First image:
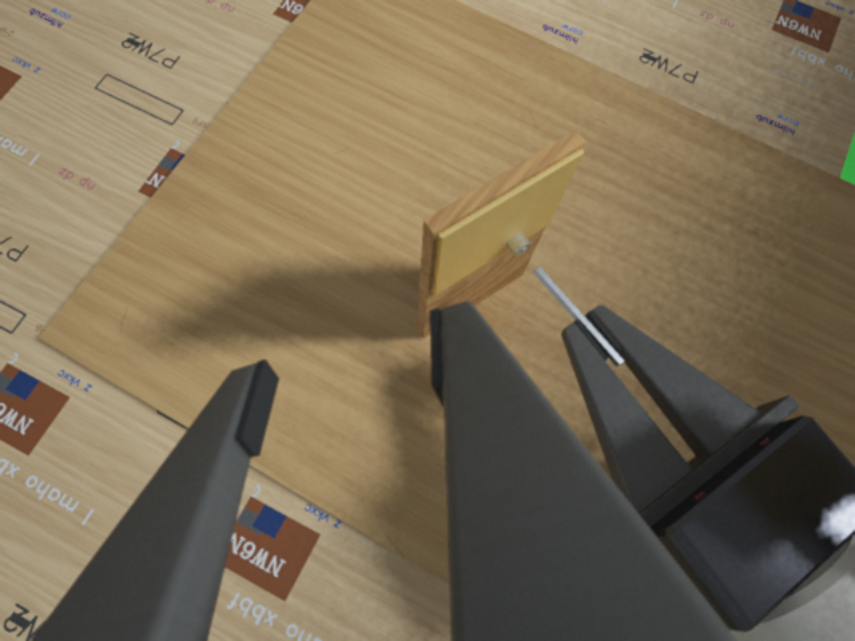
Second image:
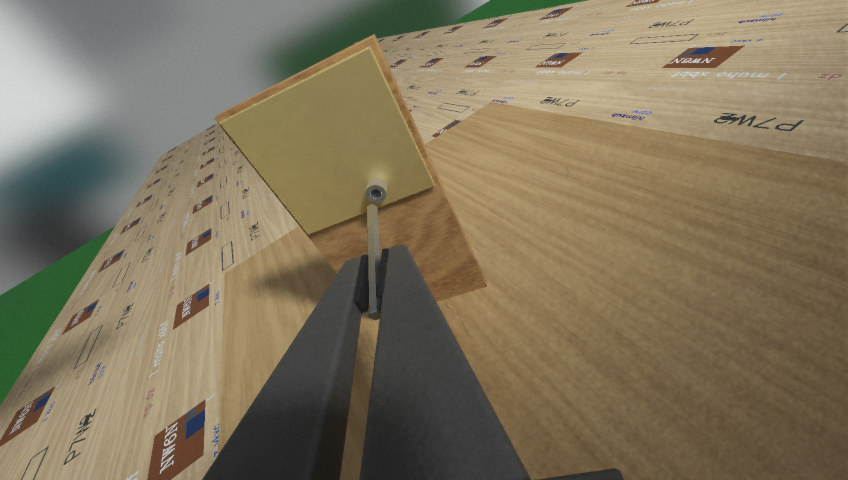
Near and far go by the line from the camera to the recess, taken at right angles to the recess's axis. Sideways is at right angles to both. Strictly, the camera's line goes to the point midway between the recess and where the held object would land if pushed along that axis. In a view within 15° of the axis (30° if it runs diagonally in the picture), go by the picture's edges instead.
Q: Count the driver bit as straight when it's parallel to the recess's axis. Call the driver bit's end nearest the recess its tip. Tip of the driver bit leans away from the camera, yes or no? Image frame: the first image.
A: No
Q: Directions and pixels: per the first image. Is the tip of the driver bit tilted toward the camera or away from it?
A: toward
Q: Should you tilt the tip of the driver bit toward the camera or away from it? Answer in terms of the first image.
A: away
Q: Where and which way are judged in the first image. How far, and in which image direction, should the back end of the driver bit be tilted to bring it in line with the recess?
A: 4° to the left
